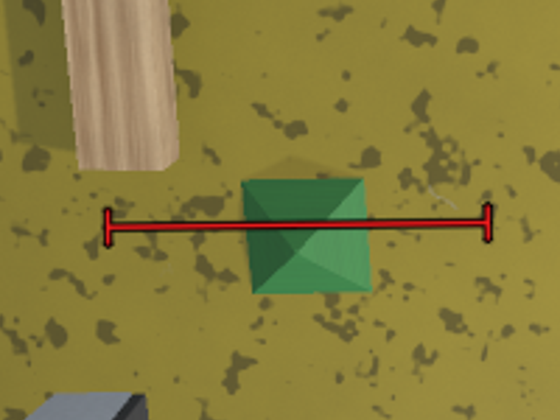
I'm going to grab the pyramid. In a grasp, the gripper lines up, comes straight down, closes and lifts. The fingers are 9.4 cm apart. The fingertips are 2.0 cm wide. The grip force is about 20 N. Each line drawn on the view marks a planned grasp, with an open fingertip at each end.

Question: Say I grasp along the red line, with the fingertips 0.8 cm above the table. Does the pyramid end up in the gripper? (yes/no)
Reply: no
